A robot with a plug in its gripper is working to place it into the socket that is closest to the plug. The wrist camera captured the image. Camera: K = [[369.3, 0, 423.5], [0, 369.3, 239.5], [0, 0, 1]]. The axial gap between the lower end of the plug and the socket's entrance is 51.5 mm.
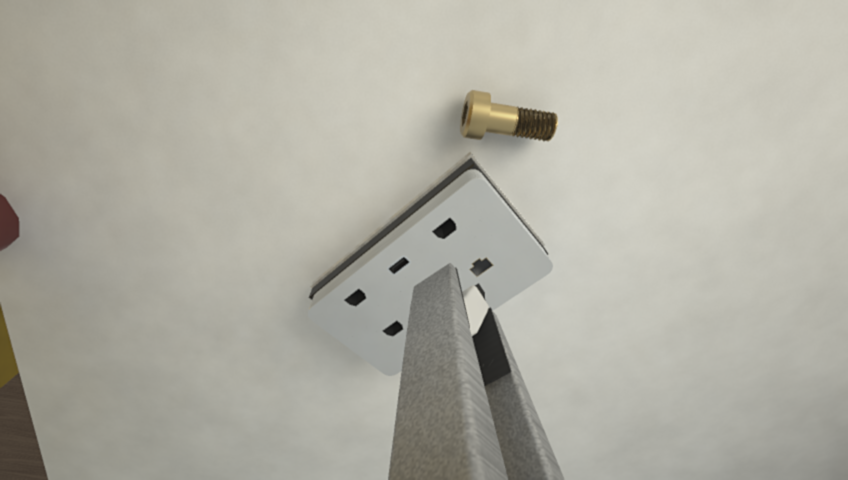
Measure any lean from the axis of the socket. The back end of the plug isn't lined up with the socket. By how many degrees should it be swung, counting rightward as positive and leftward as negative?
+14°
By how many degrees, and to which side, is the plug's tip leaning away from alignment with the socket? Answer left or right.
14 degrees, right
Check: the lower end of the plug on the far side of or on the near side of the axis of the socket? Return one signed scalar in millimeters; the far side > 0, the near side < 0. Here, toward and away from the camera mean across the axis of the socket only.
10.2
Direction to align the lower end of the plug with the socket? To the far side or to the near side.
near side
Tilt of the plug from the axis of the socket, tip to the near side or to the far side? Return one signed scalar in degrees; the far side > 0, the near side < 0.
27
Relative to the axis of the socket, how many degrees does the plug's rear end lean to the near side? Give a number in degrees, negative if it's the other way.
27
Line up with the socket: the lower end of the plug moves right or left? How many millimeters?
left, 5.4 mm
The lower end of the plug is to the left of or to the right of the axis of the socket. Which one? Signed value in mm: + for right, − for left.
5.4
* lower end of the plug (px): (472, 297)
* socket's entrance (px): (445, 229)
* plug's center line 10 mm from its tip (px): (467, 303)
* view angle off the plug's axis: 17°
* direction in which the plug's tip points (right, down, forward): [0.30, -0.09, 0.95]
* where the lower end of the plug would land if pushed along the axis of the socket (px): (458, 242)
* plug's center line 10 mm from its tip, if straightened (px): (475, 312)
